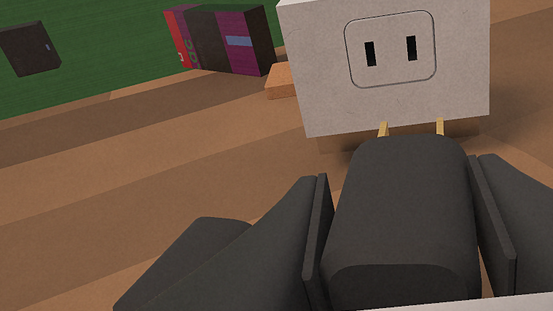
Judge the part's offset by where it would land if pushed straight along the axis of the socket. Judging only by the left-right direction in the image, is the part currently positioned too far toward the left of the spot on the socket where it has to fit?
No
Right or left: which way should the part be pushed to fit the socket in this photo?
It should be pushed to the left.
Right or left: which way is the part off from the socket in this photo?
It's off to the right.
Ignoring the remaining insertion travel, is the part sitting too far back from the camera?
Yes.
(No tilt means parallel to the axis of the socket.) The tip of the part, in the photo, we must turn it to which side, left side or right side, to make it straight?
left
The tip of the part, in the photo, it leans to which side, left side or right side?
right
